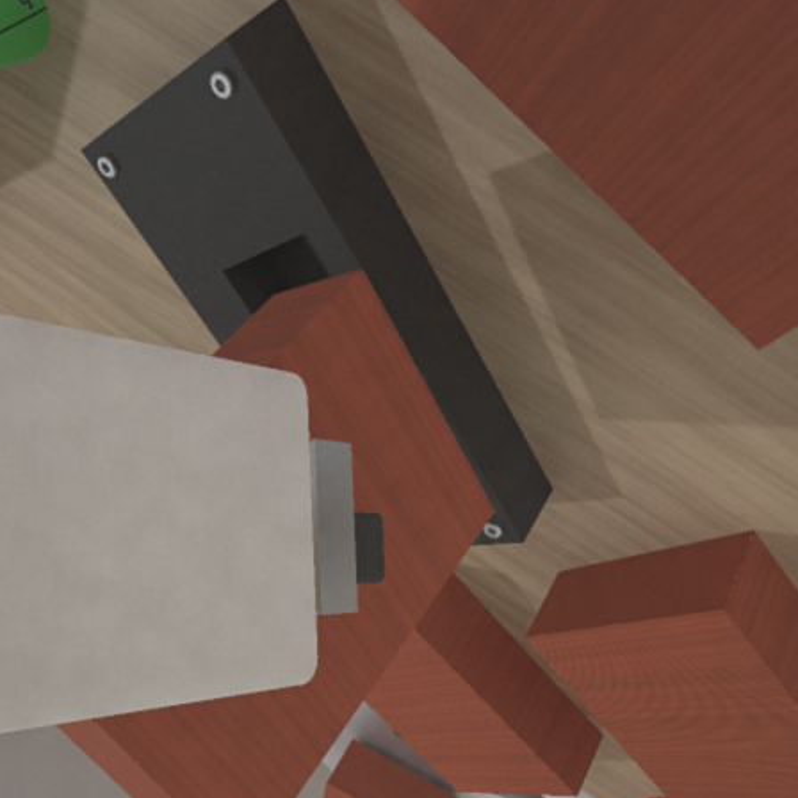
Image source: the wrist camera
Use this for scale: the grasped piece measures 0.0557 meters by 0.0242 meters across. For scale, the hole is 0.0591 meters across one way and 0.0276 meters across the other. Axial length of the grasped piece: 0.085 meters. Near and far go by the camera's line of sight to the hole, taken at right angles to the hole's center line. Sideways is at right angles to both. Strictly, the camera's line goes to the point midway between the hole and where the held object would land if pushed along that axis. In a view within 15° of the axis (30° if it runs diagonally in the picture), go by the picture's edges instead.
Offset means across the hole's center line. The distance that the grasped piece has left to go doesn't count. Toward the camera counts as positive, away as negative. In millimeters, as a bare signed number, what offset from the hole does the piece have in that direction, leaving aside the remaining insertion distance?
20.2
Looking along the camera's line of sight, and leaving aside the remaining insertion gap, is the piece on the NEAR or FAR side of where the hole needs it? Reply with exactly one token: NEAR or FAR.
NEAR
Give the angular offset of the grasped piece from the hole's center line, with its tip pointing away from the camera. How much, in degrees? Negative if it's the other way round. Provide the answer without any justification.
-3
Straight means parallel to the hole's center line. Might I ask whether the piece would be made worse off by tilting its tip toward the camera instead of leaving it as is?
Yes
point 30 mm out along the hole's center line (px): [264, 454]
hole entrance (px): [336, 367]
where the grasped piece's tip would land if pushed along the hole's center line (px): [424, 356]
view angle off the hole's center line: 50°
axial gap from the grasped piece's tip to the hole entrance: 16.2 mm
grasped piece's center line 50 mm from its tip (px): [235, 586]
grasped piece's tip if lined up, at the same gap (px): [299, 413]
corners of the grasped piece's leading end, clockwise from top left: [274, 294], [362, 267], [495, 510], [407, 511]
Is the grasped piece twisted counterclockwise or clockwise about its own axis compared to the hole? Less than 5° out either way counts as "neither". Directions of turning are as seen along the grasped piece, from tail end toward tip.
neither
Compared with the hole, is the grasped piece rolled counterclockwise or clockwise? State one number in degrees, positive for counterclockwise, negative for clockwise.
-2
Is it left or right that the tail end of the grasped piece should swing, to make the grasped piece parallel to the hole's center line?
right
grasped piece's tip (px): [388, 405]
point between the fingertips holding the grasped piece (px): [288, 554]
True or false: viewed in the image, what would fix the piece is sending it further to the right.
False
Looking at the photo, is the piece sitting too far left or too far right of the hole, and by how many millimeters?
Too far right, 13.3 mm
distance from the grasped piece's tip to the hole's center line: 24.2 mm
